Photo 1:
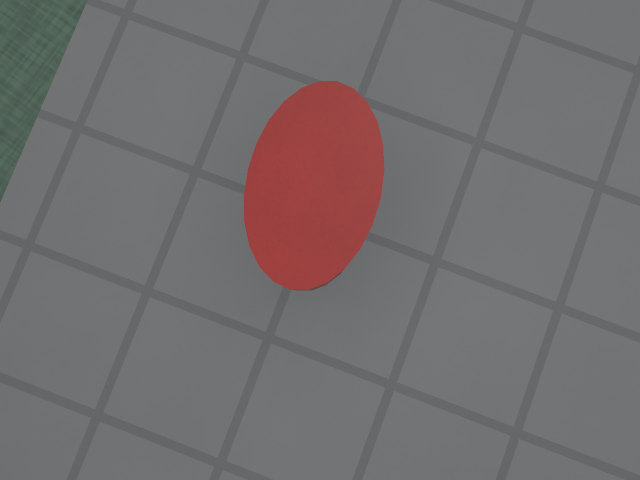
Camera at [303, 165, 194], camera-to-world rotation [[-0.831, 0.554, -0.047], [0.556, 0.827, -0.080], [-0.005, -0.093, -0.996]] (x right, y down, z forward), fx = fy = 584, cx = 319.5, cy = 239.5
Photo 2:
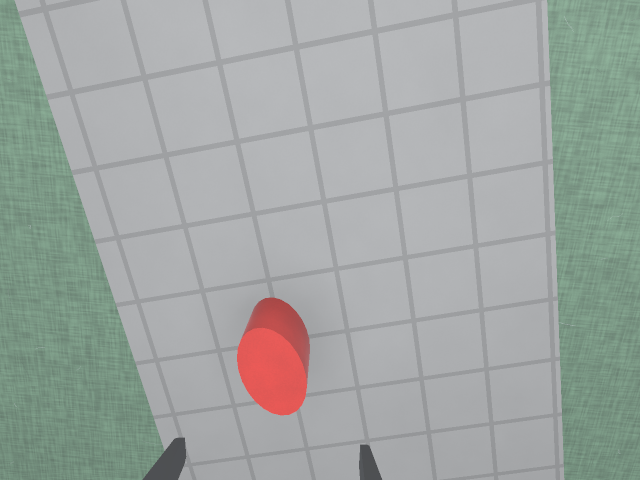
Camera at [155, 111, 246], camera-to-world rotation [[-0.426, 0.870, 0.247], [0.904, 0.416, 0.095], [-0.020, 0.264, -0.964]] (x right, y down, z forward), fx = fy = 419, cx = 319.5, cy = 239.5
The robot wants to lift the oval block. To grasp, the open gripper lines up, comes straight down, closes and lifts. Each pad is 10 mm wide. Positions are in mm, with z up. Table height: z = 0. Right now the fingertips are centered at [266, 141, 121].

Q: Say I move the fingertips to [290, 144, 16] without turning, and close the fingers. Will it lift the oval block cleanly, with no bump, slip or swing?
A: Yes

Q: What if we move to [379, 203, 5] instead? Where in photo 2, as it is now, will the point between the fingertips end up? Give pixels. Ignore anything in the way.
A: [309, 479]

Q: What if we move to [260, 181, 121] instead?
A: [377, 479]

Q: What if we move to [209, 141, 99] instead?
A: [339, 294]
